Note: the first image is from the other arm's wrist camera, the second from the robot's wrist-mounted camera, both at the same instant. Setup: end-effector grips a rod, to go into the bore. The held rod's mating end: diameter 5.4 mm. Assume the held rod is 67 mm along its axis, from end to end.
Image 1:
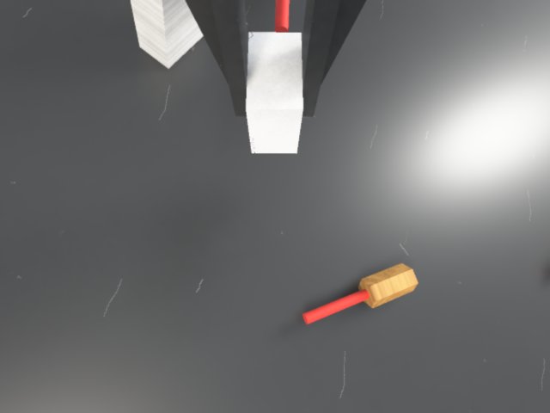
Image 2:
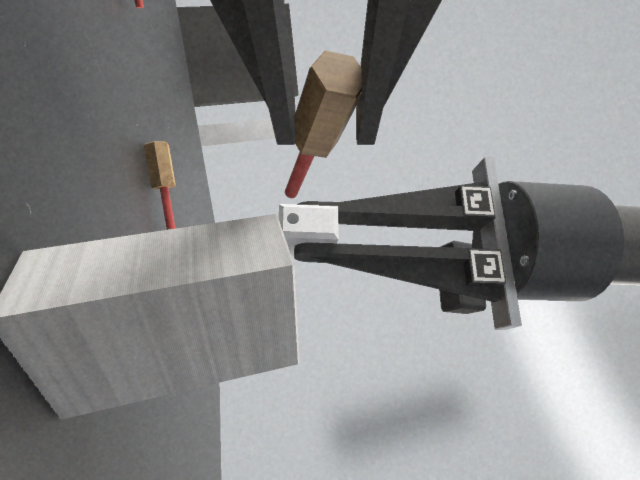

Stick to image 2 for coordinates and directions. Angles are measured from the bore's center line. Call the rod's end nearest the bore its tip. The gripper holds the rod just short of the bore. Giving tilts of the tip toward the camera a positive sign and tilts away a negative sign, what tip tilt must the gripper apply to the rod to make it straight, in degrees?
-2°
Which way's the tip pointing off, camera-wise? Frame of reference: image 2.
Toward the camera.
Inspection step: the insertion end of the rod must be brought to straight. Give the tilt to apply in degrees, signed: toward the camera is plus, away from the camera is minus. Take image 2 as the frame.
-2°
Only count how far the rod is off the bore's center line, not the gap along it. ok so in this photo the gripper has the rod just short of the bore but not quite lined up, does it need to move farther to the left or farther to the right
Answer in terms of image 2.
farther to the right
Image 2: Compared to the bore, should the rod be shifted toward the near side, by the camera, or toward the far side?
Toward the near side, 2.2 mm.
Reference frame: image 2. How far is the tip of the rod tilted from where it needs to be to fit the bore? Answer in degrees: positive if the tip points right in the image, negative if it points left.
-10°
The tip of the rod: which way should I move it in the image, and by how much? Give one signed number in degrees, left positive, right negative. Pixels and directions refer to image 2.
-10°
